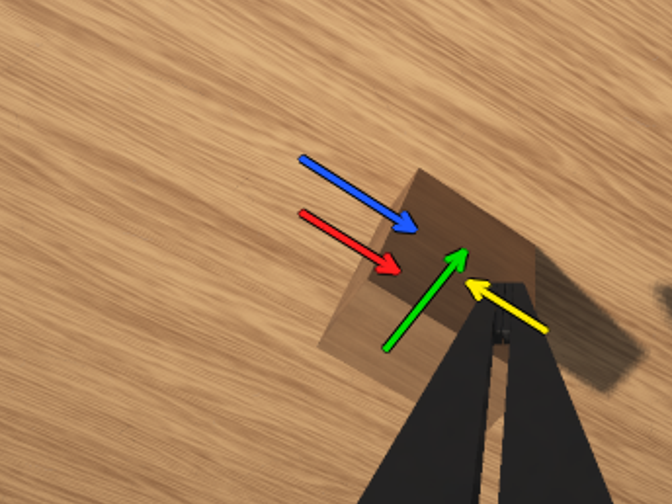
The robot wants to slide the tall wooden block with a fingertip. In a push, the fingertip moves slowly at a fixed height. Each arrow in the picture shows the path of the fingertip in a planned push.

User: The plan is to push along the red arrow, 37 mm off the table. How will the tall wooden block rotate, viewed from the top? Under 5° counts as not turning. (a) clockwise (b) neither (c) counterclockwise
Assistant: c
